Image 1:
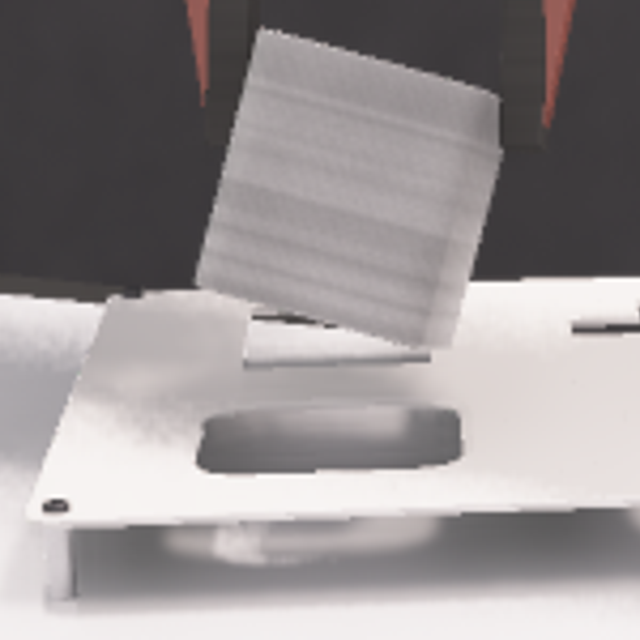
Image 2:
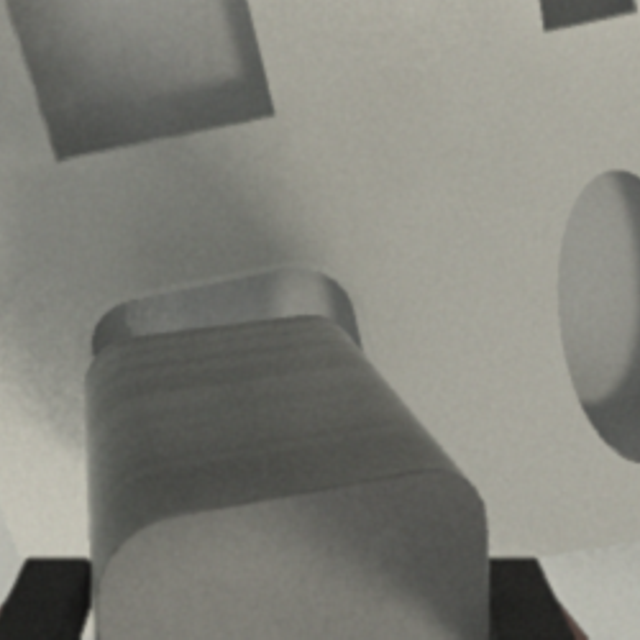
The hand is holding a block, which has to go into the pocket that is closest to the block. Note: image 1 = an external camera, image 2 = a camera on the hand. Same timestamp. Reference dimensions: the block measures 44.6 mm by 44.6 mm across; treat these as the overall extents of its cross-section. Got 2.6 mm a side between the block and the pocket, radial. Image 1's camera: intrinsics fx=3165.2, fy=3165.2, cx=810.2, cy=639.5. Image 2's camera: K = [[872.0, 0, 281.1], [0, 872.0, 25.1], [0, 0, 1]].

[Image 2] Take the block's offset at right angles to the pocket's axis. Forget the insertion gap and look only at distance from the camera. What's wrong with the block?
Too close to the camera.
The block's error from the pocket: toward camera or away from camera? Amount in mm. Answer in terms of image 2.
Toward camera, 6.1 mm.
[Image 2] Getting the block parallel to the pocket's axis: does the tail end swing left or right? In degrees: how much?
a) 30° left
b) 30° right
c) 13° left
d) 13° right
c
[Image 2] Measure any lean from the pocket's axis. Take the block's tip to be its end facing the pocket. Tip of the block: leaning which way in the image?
Left
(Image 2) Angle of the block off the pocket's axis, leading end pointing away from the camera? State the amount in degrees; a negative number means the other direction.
+15
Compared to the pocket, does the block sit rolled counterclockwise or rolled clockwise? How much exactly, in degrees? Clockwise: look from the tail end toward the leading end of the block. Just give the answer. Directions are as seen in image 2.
13° clockwise
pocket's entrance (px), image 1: (330, 434)
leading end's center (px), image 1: (325, 318)
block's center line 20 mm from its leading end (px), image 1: (351, 216)
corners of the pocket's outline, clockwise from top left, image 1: (206, 406), (458, 397), (464, 464), (191, 474)
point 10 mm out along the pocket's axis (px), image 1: (328, 383)
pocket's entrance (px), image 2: (240, 399)
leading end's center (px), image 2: (225, 457)
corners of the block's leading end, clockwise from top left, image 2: (80, 342), (349, 307), (356, 562), (92, 616)
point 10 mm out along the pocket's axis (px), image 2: (237, 438)
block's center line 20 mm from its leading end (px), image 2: (250, 530)
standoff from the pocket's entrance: 21.2 mm
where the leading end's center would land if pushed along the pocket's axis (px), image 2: (232, 371)
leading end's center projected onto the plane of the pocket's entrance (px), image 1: (331, 425)
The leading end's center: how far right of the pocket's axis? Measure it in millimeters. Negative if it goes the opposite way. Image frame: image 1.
+0.2
